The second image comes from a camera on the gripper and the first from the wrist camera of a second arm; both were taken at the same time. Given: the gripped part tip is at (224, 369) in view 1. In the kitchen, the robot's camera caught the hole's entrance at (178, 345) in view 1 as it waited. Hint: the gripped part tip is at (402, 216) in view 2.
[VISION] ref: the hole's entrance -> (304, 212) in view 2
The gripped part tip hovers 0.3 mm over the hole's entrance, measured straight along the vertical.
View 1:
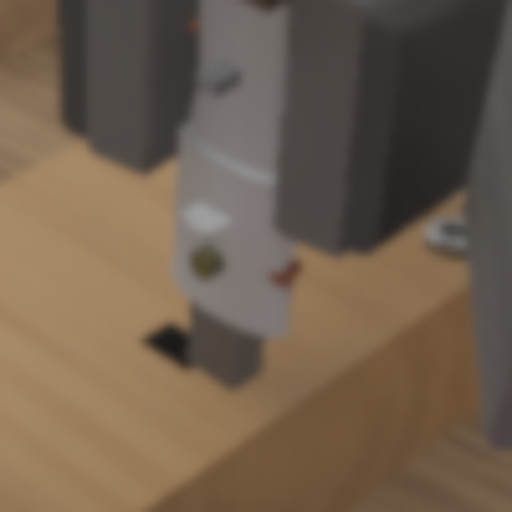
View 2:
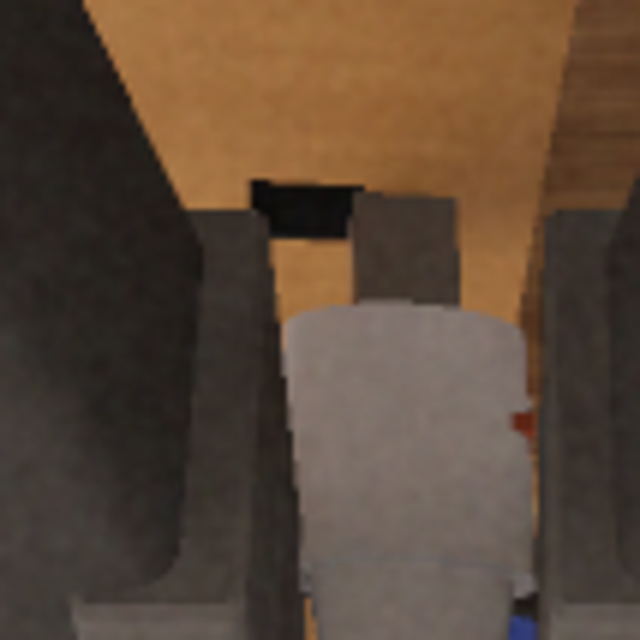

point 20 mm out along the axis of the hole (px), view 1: (188, 176)
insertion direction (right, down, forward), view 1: [-0.05, 0.78, 0.63]
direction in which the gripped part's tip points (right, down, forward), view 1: [-0.03, 0.76, 0.65]
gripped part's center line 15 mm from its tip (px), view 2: (407, 420)
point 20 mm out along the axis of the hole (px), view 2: (299, 481)
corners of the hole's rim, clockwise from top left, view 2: (251, 182), (360, 189), (355, 241), (249, 234)
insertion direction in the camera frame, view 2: [-0.03, -0.86, 0.51]
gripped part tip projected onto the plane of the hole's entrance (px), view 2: (402, 213)
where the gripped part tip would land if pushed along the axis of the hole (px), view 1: (224, 371)
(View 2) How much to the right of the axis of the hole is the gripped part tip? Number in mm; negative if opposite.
6
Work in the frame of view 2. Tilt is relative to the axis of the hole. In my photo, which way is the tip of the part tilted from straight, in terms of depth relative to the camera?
Toward the camera
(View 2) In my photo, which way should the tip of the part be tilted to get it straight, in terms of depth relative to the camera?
Away from the camera
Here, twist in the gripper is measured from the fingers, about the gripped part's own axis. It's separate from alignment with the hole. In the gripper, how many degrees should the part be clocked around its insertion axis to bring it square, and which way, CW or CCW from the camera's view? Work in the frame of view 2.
7° CCW
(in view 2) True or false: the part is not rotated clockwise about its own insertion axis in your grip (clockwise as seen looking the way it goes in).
False
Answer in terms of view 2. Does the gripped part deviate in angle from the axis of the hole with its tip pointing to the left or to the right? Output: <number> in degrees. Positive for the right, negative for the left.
-1
